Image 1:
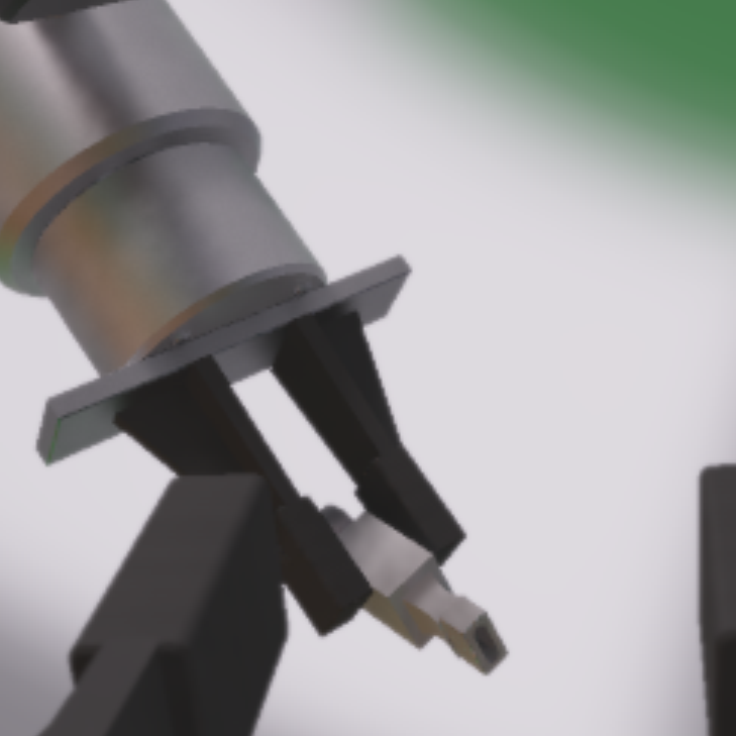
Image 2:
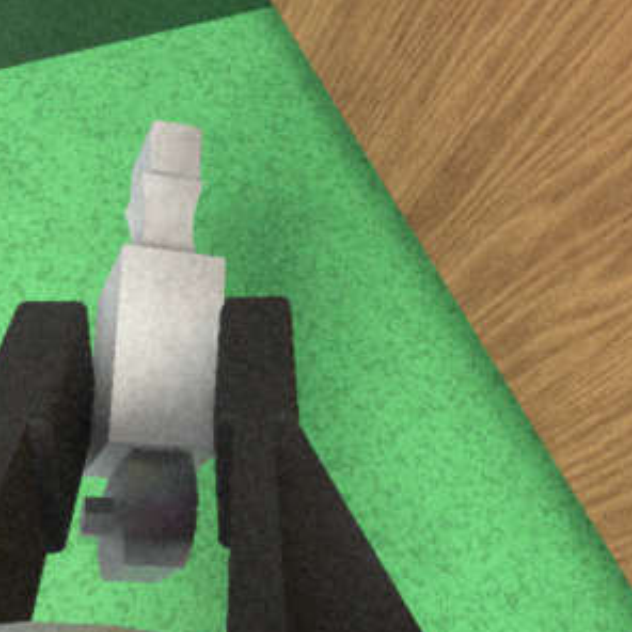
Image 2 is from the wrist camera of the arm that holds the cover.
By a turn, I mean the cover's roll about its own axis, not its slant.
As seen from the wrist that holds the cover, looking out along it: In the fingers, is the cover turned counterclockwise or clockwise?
clockwise
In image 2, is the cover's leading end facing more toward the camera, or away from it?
away
